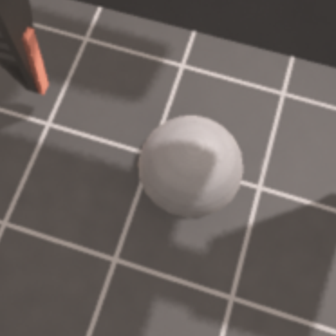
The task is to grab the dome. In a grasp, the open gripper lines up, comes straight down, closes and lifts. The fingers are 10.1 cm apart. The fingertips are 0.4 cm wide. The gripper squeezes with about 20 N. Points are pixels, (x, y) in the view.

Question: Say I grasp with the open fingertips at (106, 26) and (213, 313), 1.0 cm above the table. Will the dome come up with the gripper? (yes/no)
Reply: no
